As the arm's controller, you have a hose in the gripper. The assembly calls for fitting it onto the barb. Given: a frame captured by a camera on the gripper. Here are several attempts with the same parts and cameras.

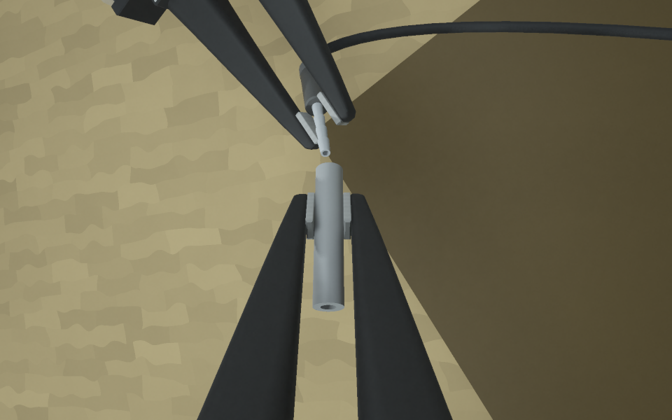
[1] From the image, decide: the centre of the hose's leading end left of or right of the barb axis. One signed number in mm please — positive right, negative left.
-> 0

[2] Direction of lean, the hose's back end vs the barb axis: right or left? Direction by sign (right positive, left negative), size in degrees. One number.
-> -9

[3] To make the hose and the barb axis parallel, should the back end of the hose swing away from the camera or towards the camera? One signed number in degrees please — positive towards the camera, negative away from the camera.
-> 13
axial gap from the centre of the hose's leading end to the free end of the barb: 7 mm

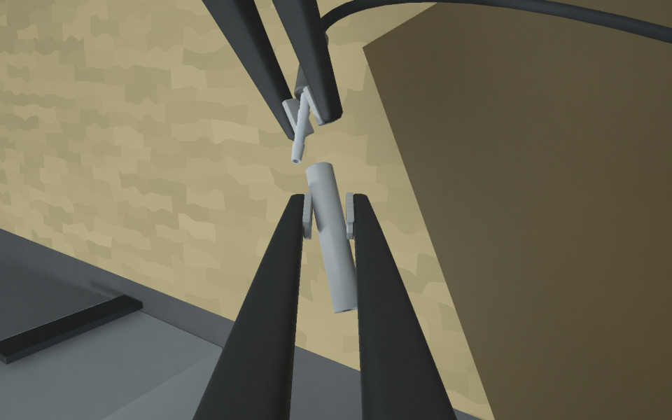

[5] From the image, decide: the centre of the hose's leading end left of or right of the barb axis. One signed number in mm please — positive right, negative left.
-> 8

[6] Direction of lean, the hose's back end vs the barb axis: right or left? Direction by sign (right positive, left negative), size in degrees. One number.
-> 18

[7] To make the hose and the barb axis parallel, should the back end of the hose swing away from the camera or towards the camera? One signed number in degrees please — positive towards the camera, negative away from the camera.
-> 5
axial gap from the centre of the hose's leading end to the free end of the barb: 2 mm

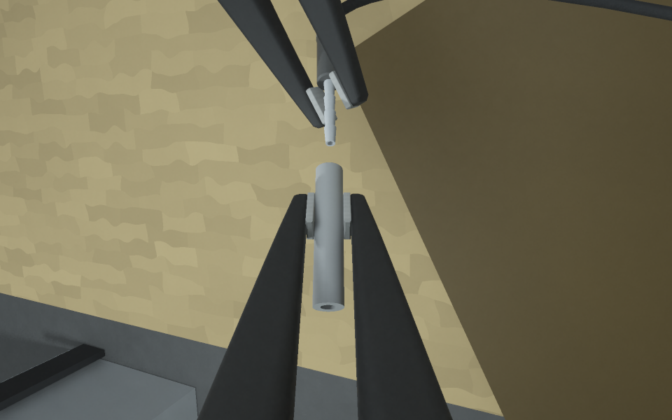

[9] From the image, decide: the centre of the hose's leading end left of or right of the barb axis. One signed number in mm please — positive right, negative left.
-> -1

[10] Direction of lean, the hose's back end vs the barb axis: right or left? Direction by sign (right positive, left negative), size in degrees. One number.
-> -1

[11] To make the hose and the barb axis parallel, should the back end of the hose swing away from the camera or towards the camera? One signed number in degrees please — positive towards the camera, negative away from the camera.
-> 1
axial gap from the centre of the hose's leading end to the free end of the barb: 8 mm

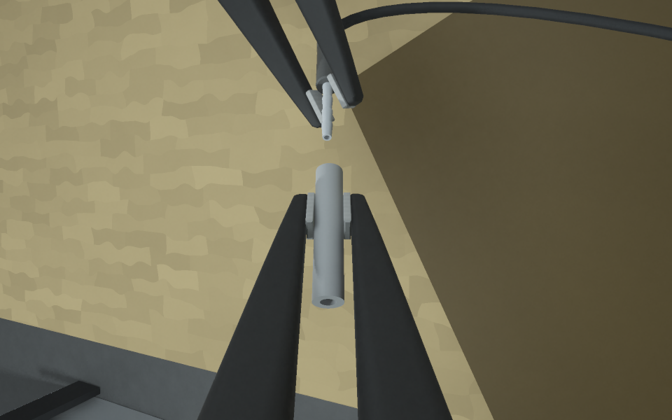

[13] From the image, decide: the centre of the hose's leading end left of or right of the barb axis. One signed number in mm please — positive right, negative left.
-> 1

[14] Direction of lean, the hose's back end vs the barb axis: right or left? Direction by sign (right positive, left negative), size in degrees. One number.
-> 0

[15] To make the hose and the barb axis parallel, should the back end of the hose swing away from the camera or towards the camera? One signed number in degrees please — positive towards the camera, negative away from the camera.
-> 0
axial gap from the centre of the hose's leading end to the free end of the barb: 17 mm
